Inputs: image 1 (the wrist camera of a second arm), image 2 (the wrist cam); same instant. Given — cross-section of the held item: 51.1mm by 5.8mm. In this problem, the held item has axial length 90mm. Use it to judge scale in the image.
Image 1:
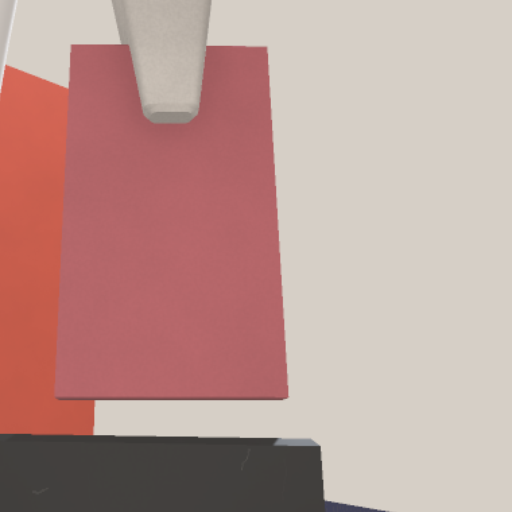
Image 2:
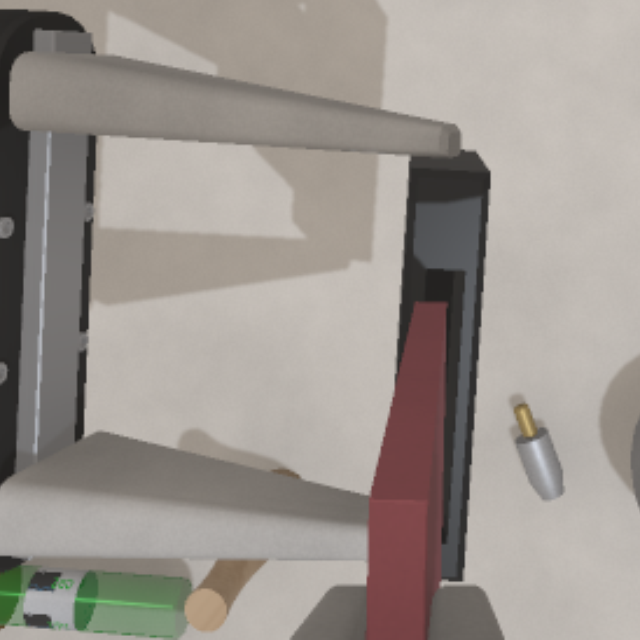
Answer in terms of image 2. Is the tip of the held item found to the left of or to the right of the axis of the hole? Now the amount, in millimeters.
left, 2.0 mm
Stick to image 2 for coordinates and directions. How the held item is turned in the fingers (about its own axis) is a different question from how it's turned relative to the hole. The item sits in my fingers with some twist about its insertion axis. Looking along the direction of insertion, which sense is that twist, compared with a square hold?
Clockwise
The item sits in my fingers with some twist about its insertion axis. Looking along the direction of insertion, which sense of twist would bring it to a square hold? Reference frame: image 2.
Counterclockwise
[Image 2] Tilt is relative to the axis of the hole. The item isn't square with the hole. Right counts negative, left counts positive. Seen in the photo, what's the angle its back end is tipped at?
3°
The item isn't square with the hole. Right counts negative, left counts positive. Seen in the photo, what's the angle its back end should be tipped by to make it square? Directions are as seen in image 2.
-3°
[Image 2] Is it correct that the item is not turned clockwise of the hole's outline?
Yes
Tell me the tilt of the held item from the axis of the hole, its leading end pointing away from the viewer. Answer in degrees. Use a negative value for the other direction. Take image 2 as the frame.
1
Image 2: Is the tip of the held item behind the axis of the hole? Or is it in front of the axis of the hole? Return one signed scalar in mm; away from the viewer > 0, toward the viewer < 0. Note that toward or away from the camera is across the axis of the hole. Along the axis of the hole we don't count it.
3.4
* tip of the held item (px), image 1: [171, 399]
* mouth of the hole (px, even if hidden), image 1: [154, 438]
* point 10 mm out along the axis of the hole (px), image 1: [155, 392]
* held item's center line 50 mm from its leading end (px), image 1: [169, 191]
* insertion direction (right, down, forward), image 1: [-0.02, 0.94, -0.34]
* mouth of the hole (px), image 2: [436, 406]
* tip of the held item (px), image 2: [428, 441]
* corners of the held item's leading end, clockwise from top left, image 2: [415, 301], [446, 302], [440, 580], [409, 579]
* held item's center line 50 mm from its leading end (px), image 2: [414, 569]
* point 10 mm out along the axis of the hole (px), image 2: [438, 425]
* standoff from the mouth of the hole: 8.4 mm
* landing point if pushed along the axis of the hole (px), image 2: [427, 425]
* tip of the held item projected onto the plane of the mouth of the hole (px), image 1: [171, 438]
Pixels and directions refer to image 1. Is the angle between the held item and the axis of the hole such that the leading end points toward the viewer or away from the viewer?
away
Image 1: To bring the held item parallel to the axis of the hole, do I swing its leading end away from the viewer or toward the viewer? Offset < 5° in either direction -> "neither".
neither
